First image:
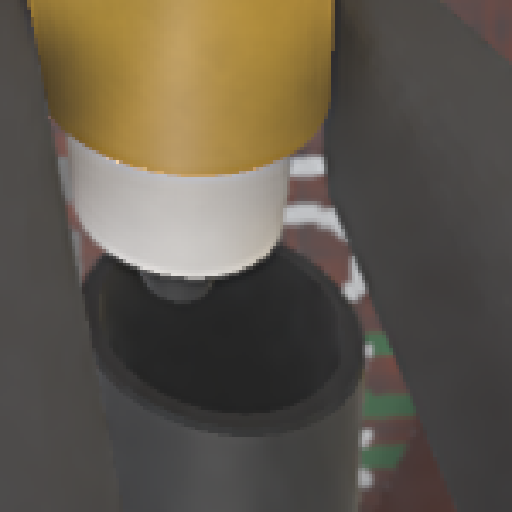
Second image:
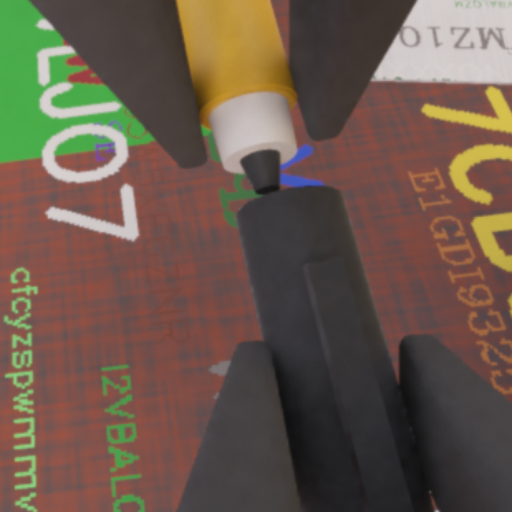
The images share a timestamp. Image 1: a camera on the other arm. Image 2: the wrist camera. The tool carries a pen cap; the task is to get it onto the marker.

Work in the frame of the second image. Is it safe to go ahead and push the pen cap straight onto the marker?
No. Shift the pen cap 2.3 mm left. Then guide it straight on.
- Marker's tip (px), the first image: (177, 276)
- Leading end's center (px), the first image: (218, 318)
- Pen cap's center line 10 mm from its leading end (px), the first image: (216, 448)
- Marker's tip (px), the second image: (268, 190)
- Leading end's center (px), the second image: (288, 205)
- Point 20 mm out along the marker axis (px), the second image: (300, 321)
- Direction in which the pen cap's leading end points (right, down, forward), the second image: [-0.13, -0.89, 0.43]
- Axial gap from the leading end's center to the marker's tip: 3.0 mm
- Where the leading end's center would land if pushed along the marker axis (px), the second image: (283, 187)
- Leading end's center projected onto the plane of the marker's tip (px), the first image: (218, 278)
